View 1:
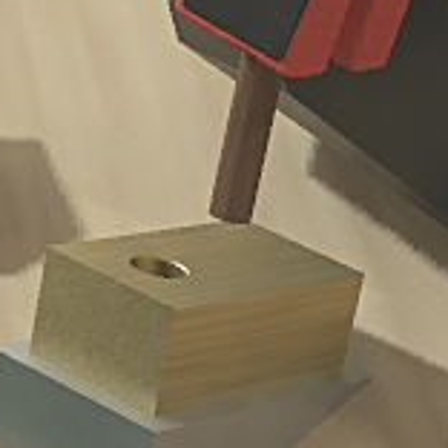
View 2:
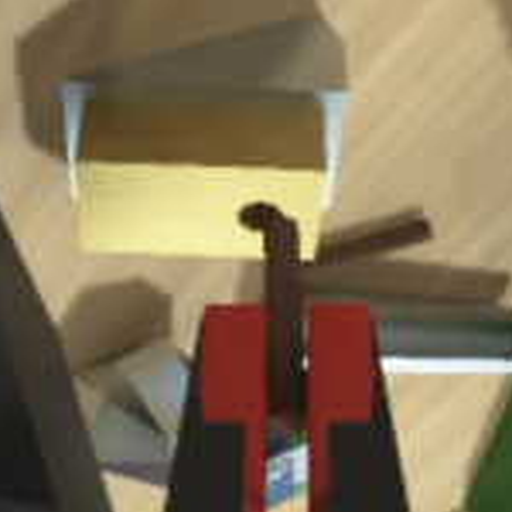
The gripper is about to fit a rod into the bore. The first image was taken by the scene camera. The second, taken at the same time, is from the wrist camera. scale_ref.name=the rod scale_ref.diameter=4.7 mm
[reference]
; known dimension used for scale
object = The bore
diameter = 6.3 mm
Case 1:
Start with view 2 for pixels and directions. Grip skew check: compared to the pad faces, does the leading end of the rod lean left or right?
left
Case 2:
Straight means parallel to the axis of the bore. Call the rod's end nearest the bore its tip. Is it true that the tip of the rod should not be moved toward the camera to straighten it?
No
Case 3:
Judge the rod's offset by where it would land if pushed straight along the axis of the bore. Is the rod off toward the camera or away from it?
toward
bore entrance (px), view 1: [159, 267]
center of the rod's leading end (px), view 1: [229, 215]
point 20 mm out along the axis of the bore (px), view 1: [193, 94]
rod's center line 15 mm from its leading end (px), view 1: [258, 82]
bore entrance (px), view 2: [260, 217]
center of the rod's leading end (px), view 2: [281, 227]
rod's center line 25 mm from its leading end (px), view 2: [286, 389]
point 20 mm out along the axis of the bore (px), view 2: [259, 334]
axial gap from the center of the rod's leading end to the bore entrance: 9.9 mm
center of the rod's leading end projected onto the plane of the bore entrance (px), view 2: [280, 170]
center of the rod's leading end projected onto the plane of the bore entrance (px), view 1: [212, 301]
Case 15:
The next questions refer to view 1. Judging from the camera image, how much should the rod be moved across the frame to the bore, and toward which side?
6.4 mm toward the left
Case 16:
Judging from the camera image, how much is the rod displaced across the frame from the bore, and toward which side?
6.4 mm toward the right
